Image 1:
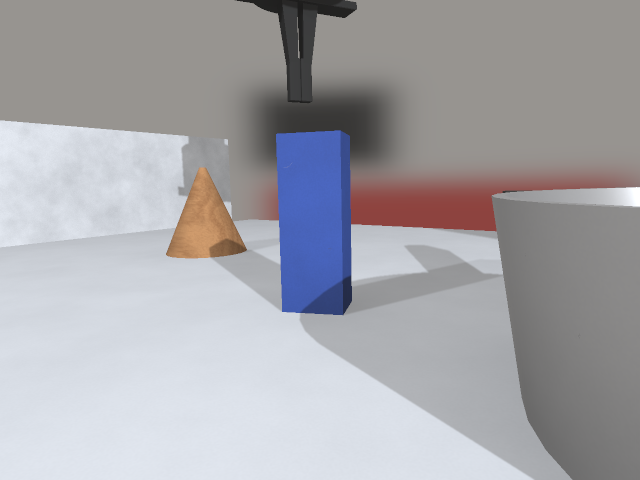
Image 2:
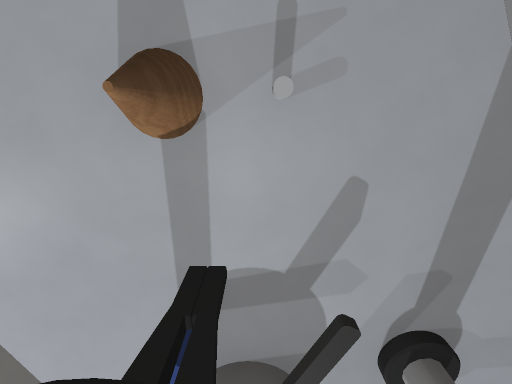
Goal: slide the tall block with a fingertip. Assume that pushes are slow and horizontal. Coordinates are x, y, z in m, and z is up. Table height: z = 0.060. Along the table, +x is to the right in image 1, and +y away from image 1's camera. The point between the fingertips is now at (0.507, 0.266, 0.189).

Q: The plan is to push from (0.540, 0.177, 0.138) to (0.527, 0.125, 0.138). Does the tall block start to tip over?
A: Yes
